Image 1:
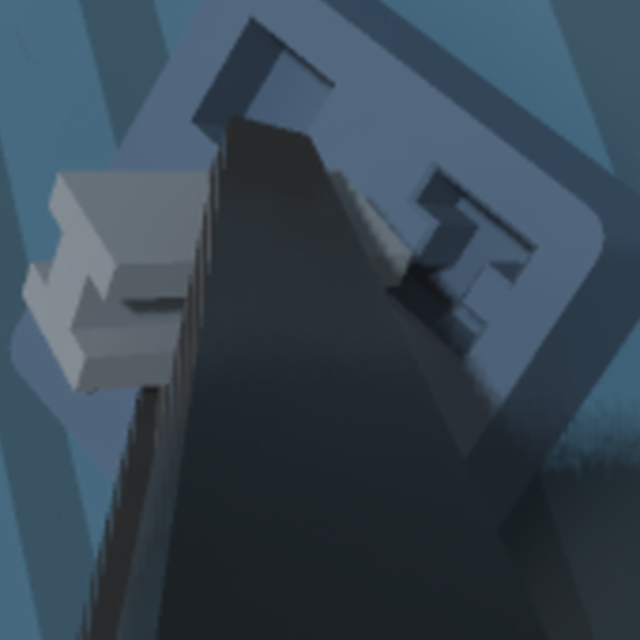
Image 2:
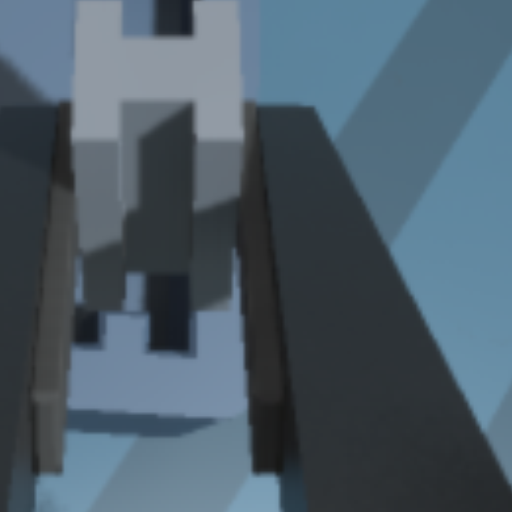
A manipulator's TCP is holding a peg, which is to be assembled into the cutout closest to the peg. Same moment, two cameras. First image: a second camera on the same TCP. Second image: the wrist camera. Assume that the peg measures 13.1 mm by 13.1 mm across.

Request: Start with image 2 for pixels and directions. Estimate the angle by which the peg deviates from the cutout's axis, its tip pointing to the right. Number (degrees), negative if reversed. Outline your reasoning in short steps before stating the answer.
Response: Tip at [157, 244]
20 mm back along its center line: [157, 132]
If it were straight, that would be at [220, 195]
The difference has a component of 58.2 px to the left
At about 11.67 px/mm, that's 58.2 / 11.67 = 5.0 mm
Its tail end leans asin(5.0 / 20) = 14° that way, so its tip points to the right
So: 14
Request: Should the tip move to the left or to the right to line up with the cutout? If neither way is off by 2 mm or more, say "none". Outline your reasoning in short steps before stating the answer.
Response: Tip at [157, 244], cutout at [127, 276]
Gap along the axis ≈ 16.3 mm
Pushed straight in, it lands at [115, 276]
Its miss has a component of 11.7 px to the left
Scale that way ≈ 9.62 px/mm
Offset = 11.7 / 9.62 = 1.2 mm
So: none
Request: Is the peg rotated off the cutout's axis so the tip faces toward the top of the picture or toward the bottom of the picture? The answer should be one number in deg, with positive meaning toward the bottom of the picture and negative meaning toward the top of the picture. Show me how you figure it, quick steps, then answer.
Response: Tip at [157, 244]
20 mm back along its center line: [157, 132]
If it were straight, that would be at [220, 195]
The difference has a component of 63.4 px toward the top of the picture
At about 11.9 px/mm, that's 63.4 / 11.9 = 5.3 mm
Its tail end leans asin(5.3 / 20) = 15° that way, so its tip points toward the bottom of the picture
So: 15
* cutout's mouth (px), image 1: [445, 262]
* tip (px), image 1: [352, 268]
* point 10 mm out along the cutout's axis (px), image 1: [394, 259]
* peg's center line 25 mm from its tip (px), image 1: [117, 278]
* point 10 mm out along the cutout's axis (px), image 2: [152, 257]
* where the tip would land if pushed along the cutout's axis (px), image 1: [440, 272]
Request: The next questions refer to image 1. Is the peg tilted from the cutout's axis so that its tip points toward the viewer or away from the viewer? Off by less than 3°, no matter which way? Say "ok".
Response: toward
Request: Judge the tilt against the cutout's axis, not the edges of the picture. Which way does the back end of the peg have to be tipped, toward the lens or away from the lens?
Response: Toward the lens
